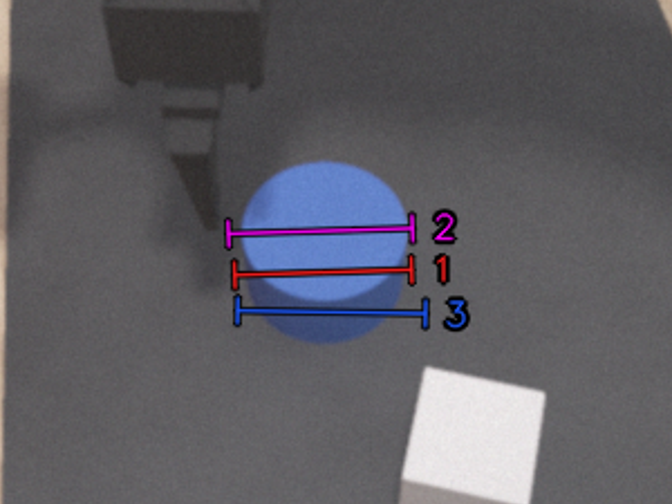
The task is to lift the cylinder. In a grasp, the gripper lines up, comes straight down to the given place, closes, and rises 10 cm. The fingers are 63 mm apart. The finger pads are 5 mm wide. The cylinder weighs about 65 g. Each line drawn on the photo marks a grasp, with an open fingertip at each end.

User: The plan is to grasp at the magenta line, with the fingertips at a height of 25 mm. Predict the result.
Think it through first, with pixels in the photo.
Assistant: Open fingertips: [228, 233] and [412, 228]
Way in: clear.
The fingers overlap it by 4 mm from their tips.
Width at the pads: 55 mm
Once gripped, the pads press on it head-on.
Weight: about 65 g
Center of mass: [324, 252], 2 mm horizontally from the middle of where it's gripped
The pads can hold that.
Answer: It's held firmly, and lifts cleanly.
